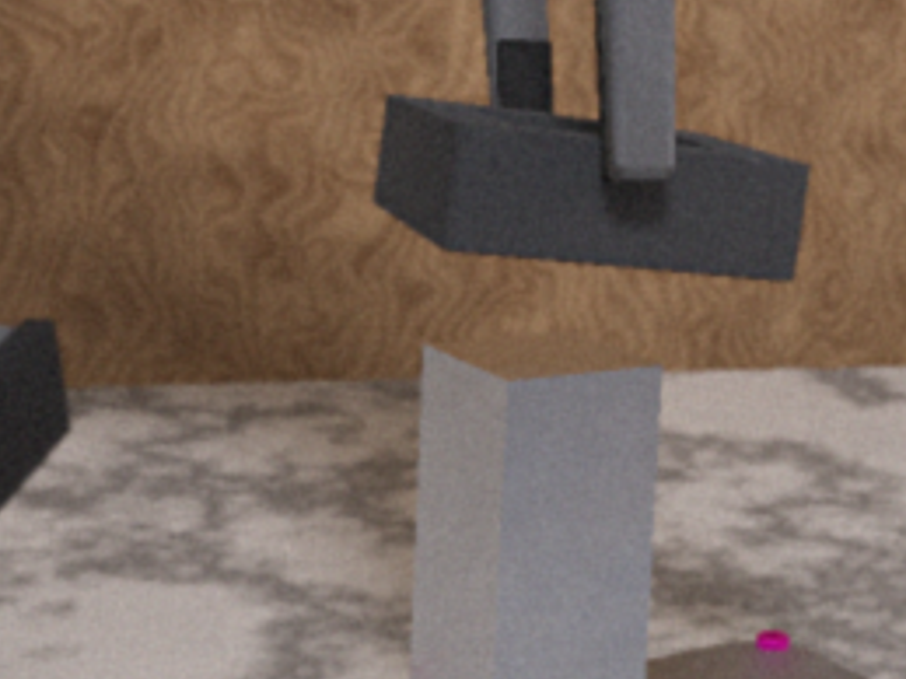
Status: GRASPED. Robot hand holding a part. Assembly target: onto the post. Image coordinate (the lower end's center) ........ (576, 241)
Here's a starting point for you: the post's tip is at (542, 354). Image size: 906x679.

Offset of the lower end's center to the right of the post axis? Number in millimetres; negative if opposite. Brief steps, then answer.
Lower end at (576, 241), post at (542, 354)
Gap along the axis ≈ 13.7 mm
Pushed straight on, it lands at (570, 351)
Its miss has a component of 27.6 px to the right
Scale that way ≈ 8.32 px/mm
Offset = 27.6 / 8.32 = 3.3 mm
So: 3.3

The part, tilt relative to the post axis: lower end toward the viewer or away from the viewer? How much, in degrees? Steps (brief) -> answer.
If it were straight, the part would be seen about 80° from end-on
It's seen about 84° from end-on
Its top leans 84 - 80 = 4° away from the viewer, so its lower end points toward the viewer
So: 4° toward

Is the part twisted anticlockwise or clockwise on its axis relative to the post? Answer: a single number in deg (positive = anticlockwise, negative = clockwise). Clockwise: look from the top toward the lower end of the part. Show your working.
Across its lower end, its midline runs from (402, 224) to (736, 256)
Matched to the post, that would run from (418, 231) to (717, 250)
So it's rolled about 15° clockwise
So: -15

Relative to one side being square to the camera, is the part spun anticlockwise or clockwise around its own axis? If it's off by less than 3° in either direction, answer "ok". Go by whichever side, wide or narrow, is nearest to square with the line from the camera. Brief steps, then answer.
Across its lower end, its midline runs from (402, 224) to (736, 256)
Square to the camera, that would run from (400, 218) to (747, 263)
So it's rolled about 17° anticlockwise
So: Anticlockwise
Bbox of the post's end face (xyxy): [423, 330, 662, 381]
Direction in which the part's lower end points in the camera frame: [-0.15, 0.99, 0.06]
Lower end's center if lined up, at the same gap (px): (548, 243)
